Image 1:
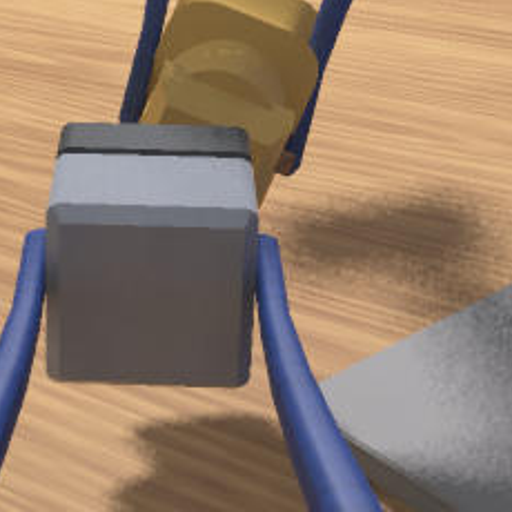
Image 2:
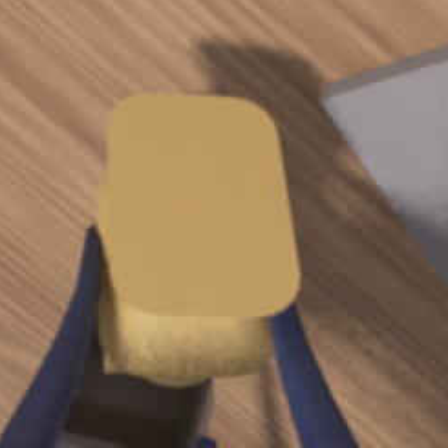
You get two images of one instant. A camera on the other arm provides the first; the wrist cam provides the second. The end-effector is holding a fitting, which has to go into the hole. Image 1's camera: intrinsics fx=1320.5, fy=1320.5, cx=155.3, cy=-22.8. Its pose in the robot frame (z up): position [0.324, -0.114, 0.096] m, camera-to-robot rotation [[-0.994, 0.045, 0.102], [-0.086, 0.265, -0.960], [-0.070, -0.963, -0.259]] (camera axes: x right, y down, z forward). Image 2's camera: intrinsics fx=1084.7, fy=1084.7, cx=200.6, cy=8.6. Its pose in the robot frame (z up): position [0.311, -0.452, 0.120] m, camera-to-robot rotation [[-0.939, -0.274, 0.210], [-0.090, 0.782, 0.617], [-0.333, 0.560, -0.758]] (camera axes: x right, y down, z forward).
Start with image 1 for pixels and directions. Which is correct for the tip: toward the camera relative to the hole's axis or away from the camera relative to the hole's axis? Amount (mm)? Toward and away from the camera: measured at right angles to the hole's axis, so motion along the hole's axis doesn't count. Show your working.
Image 1: tip at (198, 170), hole at (152, 208)
Image 2: tip at (167, 323), hole at (127, 382)
Let g be the gap along the axis, d the offset away from image 1's camera, and s the offset to the right in image 1
s ≈ 6.6 mm
In image 1 it looks 5.8 mm out along the axis: 0.49 g - 0.87 d + 0.03 s = 5.8
In image 2 it looks 8.4 mm out along the axis: 0.5 g + 0.8 d - 0.34 s = 8.4
Solving: g = 16.6 mm, d = 2.9 mm
Answer: away, 2.9 mm
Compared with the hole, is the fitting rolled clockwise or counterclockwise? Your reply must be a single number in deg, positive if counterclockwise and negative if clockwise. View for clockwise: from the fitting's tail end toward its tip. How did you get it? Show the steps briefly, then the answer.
Across its tip, its midline runs from (147, 149) to (249, 191)
Matched to the hole, that would run from (144, 165) to (252, 176)
So it's rolled about 18° counterclockwise
Answer: +18
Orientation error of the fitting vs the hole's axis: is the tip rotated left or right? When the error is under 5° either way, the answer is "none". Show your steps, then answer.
Tip at (198, 170)
30 mm back along its center line: (222, 89)
If it were straight, that would be at (195, 88)
The difference has a component of 27.2 px right
At about 5.77 px/mm, that's 27.2 / 5.77 = 4.7 mm
Its tail end leans asin(4.7 / 30) = 9° that way, so its tip points left
Answer: left
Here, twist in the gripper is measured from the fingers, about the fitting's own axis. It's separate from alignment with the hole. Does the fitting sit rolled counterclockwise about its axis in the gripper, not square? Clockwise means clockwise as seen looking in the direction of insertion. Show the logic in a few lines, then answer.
Across its tip, its midline runs from (147, 149) to (249, 191)
Square in the fingers, that would run from (146, 154) to (250, 187)
So it's rolled about 5° counterclockwise
Answer: yes
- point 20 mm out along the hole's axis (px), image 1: (155, 143)
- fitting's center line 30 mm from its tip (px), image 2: (193, 217)
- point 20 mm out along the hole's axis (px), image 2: (122, 317)
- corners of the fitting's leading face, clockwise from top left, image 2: (115, 278), (212, 280), (221, 371), (117, 370)
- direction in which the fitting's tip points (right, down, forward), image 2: [-0.15, 0.71, 0.68]
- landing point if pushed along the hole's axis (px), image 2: (169, 376)
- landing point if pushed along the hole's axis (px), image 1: (200, 226)
